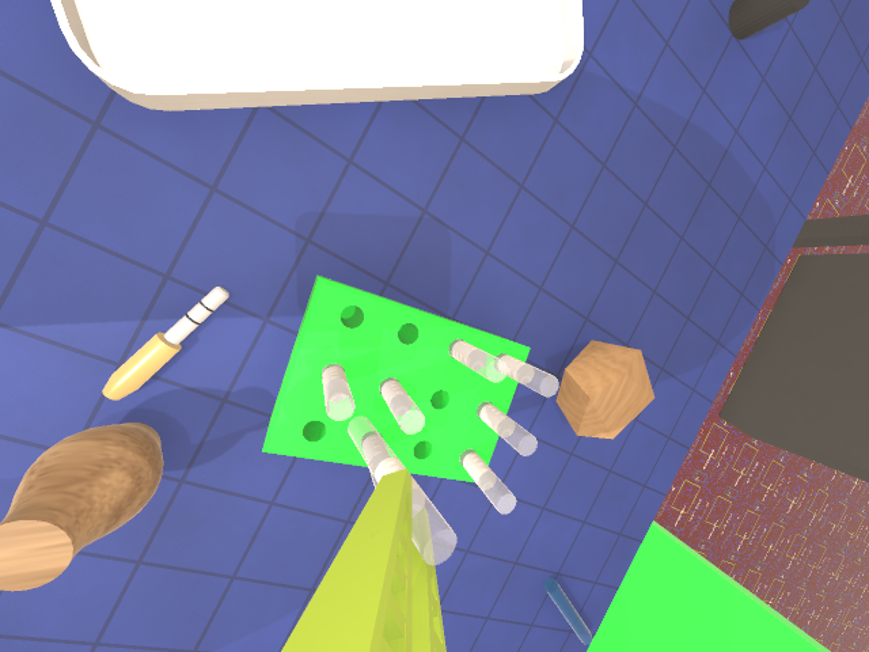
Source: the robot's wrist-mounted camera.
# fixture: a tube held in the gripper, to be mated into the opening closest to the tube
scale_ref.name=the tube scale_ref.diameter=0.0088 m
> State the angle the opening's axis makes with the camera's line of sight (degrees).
25

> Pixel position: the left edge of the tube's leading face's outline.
(348, 429)

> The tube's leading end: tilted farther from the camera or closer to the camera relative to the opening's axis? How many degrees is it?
3 degrees closer

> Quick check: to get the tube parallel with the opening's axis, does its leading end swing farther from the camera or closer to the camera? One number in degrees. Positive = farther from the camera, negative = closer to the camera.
3

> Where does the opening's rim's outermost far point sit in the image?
(316, 441)

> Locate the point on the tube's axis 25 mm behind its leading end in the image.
(380, 458)

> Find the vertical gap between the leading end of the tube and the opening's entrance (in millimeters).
13.5

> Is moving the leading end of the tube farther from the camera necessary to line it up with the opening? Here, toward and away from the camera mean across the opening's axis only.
yes

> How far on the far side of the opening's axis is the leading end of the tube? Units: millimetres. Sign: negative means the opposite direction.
-4.1

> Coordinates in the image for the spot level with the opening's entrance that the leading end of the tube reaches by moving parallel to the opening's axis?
(354, 412)

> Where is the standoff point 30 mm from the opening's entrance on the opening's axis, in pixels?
(315, 471)

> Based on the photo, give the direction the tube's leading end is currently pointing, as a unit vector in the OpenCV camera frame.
[-0.48, -0.18, 0.86]

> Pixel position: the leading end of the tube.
(358, 426)

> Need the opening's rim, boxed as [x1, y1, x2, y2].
[302, 420, 326, 442]

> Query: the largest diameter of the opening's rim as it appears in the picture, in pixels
25

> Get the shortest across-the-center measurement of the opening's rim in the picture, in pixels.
21

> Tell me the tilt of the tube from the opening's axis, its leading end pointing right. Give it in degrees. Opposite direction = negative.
-9

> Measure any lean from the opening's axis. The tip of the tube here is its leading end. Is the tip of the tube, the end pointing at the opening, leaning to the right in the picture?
No
